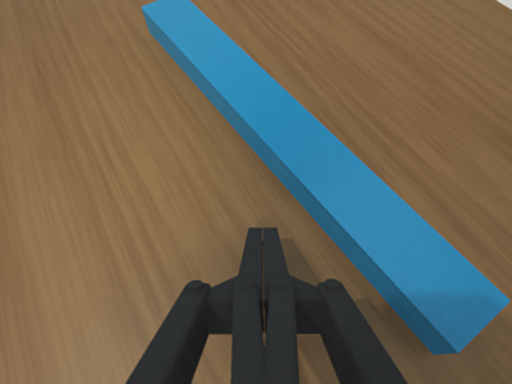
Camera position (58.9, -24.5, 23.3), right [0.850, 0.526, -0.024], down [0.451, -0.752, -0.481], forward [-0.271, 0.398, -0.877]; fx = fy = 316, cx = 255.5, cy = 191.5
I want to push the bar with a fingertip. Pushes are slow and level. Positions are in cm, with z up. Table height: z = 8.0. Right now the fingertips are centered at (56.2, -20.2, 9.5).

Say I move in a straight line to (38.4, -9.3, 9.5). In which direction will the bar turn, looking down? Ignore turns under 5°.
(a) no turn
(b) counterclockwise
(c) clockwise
a
